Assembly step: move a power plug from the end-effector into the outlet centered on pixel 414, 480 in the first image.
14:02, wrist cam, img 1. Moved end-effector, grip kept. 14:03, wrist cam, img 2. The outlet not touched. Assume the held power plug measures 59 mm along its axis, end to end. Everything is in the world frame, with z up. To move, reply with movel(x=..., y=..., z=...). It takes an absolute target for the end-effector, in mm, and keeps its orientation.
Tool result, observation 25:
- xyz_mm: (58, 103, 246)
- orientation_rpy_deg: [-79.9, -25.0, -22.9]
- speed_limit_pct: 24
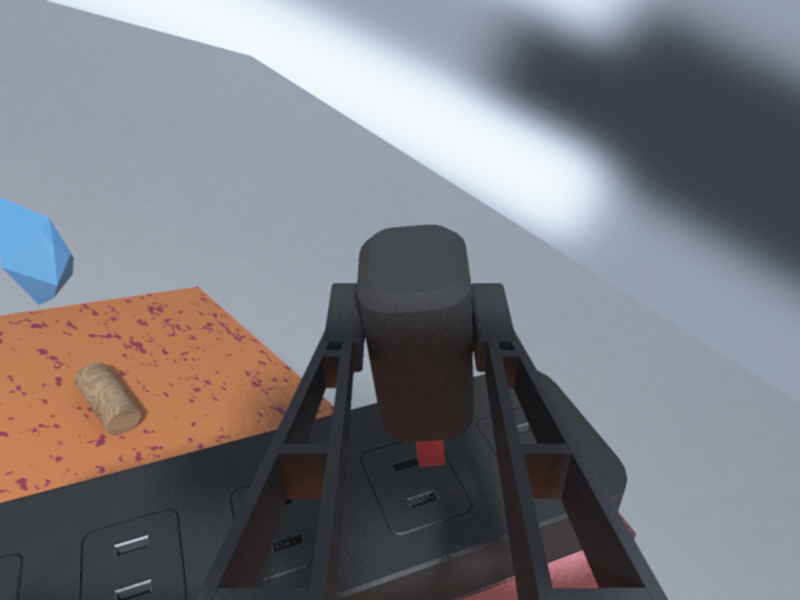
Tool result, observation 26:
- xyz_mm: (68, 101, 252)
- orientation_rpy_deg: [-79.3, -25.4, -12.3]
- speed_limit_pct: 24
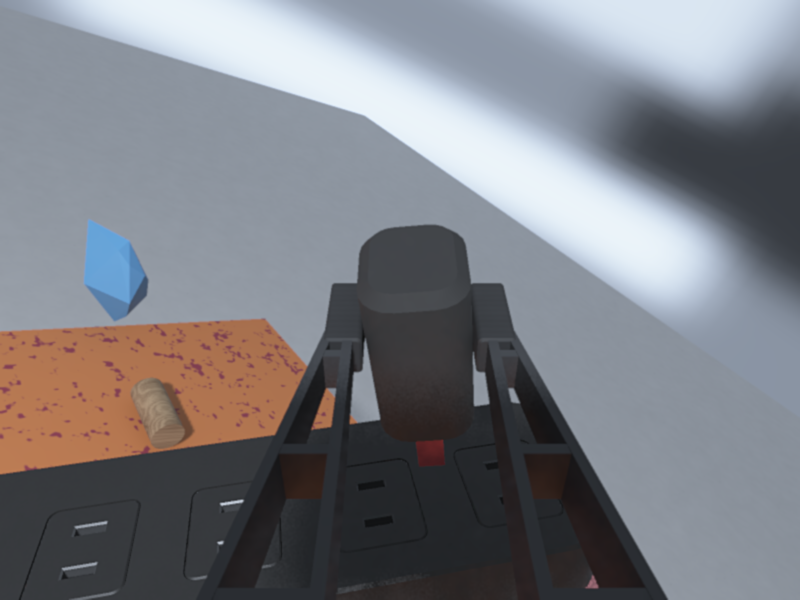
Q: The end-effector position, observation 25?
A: (58, 103, 246)
